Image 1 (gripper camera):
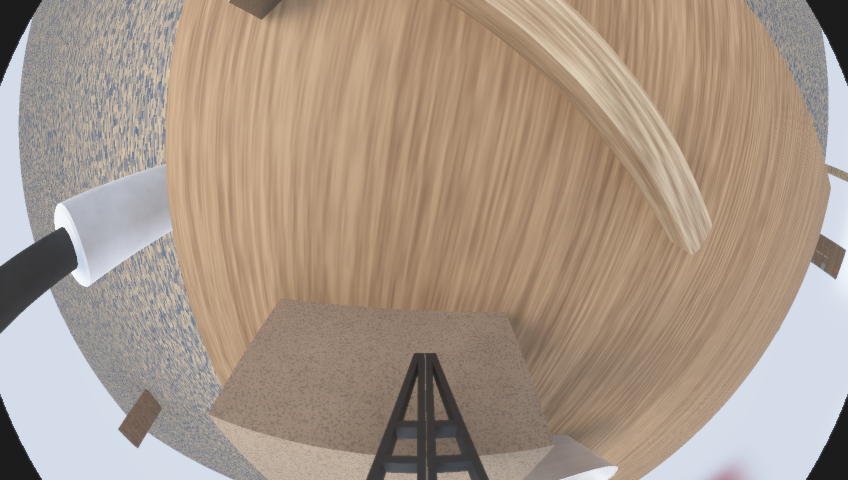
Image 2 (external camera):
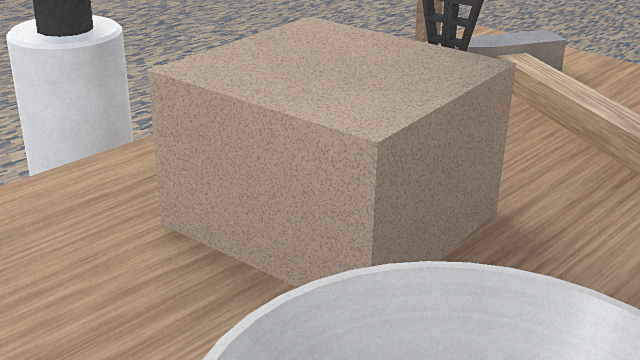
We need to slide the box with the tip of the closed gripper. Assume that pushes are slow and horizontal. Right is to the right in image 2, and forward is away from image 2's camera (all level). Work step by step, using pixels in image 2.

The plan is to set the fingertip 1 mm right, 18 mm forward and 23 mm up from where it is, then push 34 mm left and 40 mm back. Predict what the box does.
Center of mass: (334, 145)
Path: (445, 41) to (389, 63)
Looking along the push, its line passes 2 mm left of the center of mass.
That leaves almost no lever to turn it.
Answer: It slides along with almost no turn.
